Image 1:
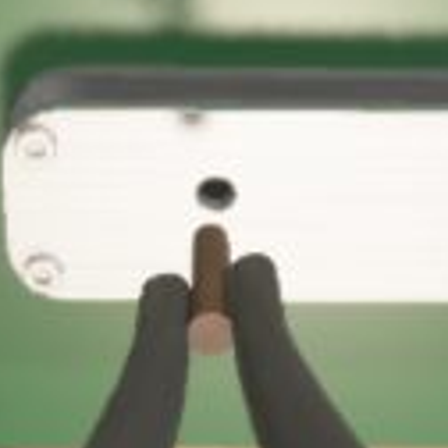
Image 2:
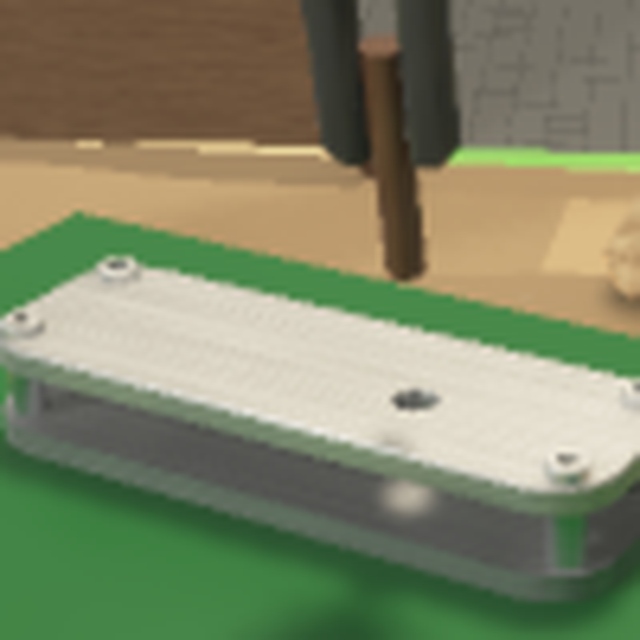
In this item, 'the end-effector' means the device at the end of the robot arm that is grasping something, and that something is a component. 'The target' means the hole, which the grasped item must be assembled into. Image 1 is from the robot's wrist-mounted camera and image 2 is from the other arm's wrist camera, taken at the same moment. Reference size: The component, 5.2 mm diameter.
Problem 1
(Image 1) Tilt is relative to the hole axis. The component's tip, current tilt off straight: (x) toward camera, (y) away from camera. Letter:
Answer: y

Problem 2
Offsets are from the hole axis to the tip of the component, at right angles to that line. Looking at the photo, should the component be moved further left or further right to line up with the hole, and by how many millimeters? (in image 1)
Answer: Further right, 1.0 mm

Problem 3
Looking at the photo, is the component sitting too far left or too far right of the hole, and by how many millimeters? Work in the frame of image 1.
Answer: Too far left, 1.0 mm

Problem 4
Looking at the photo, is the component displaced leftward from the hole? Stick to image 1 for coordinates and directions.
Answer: Yes

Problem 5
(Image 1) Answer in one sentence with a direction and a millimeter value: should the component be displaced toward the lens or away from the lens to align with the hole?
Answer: It should be displaced 4.0 mm away from the lens.
